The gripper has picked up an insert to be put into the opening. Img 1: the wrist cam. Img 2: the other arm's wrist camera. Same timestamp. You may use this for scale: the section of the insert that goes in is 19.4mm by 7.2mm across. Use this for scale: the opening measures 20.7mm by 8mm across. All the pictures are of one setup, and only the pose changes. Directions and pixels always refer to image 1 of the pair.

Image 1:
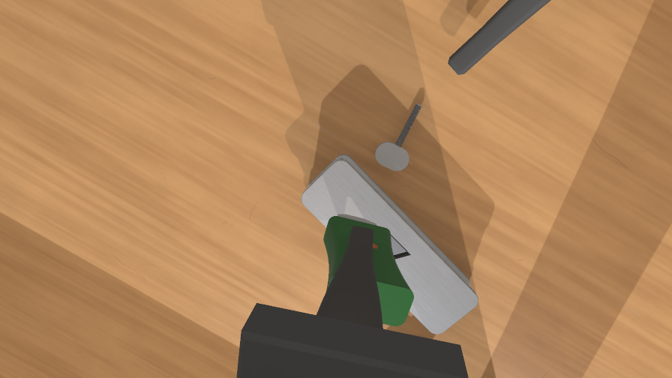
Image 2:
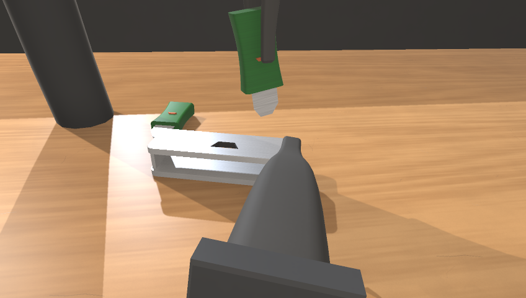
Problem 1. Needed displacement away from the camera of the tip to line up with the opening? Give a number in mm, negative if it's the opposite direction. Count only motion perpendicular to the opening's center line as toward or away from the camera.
25.3
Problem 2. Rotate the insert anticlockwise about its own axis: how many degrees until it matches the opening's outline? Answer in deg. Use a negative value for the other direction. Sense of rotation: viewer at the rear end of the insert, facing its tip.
-30
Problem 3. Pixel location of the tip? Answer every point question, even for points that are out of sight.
[353, 219]
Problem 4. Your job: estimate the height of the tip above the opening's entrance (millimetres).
30.3 mm

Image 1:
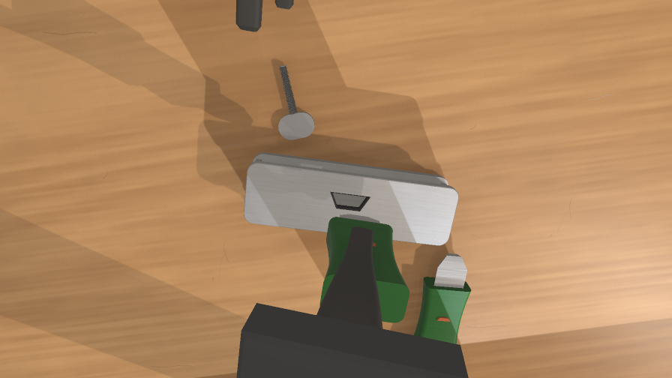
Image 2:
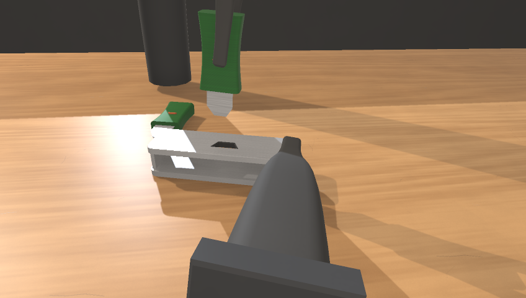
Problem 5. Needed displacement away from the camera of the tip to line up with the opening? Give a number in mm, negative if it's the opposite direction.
0.2
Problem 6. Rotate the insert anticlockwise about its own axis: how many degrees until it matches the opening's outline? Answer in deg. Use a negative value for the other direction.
1
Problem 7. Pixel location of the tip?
[357, 218]
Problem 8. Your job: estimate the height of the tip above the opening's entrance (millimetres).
26.5 mm

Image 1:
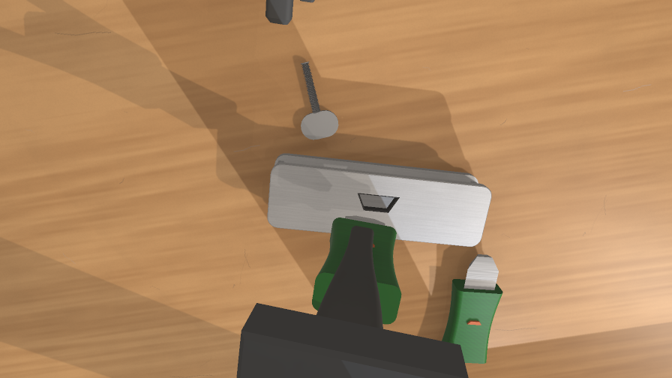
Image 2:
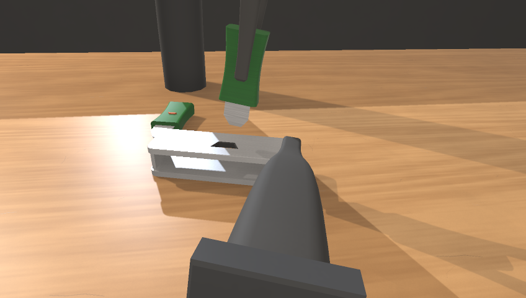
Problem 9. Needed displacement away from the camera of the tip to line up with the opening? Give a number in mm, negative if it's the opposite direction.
-0.4
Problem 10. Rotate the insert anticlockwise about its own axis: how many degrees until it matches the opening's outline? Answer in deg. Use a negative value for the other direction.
2
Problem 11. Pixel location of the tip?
[364, 220]
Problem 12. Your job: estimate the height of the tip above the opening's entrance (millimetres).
16.6 mm

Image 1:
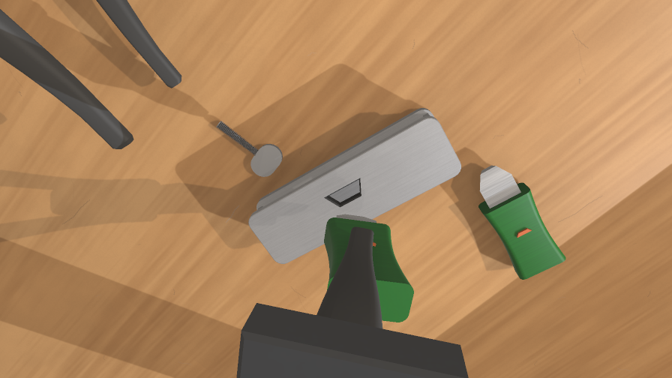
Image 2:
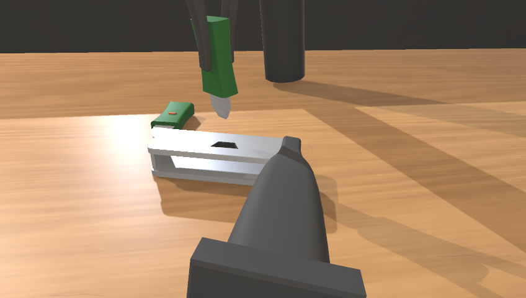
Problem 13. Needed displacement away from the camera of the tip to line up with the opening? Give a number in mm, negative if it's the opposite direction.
-3.7
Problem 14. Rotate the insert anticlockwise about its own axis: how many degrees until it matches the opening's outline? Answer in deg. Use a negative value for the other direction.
40
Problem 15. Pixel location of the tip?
[353, 218]
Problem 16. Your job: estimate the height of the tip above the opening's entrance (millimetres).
21.9 mm
